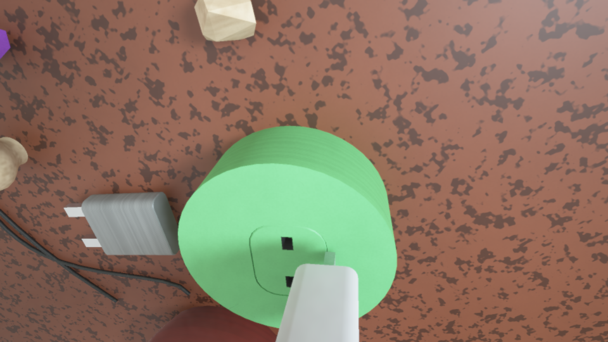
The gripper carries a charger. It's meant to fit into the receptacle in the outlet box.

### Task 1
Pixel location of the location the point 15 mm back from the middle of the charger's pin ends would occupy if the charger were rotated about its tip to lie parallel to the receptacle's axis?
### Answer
(328, 312)
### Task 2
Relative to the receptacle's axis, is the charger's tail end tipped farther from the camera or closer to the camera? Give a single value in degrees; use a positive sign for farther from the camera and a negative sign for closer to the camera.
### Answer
-10
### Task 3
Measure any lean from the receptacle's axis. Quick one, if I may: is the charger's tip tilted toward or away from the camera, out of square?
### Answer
Away
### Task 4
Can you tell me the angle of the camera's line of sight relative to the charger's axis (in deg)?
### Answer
38
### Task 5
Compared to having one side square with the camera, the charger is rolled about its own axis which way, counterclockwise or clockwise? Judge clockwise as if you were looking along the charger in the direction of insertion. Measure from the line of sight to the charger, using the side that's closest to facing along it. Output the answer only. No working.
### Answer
Counterclockwise
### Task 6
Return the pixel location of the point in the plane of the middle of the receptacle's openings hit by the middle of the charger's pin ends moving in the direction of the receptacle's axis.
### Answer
(331, 274)
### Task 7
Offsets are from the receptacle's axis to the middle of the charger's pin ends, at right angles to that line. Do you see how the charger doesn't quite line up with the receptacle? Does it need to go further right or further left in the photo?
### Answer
It needs to go further left.
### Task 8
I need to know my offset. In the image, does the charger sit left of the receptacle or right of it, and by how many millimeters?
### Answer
Right of it, 18.0 mm
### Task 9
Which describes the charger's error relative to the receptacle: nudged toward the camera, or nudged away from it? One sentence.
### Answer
It's nudged away from the camera.
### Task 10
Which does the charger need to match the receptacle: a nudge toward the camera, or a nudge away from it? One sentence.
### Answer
It needs a nudge toward the camera.
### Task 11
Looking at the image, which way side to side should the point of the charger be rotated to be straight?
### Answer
Left
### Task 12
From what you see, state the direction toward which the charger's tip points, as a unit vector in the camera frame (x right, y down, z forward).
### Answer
[0.15, -0.31, 0.94]
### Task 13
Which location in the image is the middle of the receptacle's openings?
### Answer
(289, 263)
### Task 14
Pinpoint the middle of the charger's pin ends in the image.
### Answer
(330, 281)
